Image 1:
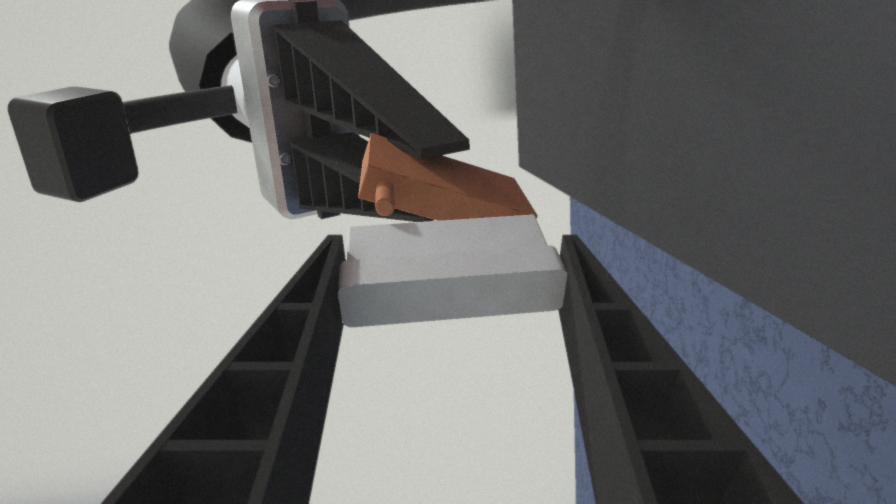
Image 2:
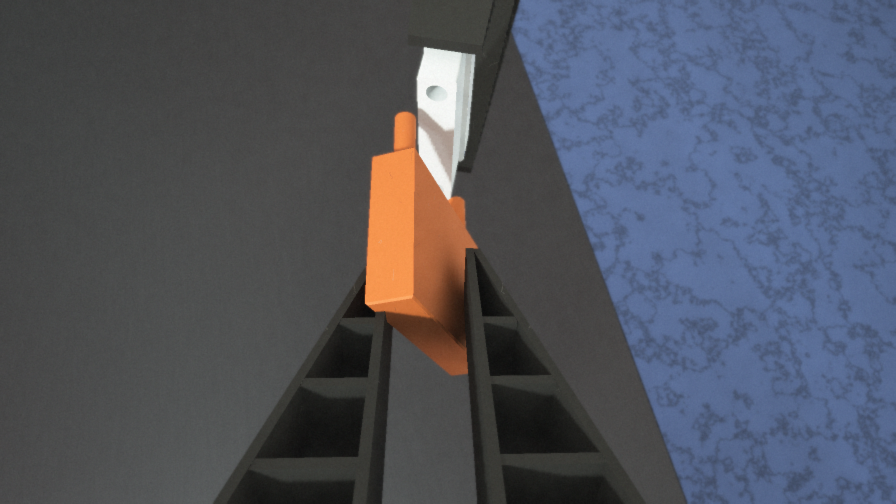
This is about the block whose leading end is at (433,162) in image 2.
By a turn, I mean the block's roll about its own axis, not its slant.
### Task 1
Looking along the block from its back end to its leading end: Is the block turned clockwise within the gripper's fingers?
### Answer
no

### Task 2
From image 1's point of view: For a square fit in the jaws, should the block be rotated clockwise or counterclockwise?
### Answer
counterclockwise

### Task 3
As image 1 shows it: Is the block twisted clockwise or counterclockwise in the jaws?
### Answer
clockwise

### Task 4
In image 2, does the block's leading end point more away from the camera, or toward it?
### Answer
away

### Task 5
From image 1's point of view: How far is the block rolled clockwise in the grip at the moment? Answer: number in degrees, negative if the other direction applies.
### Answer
21
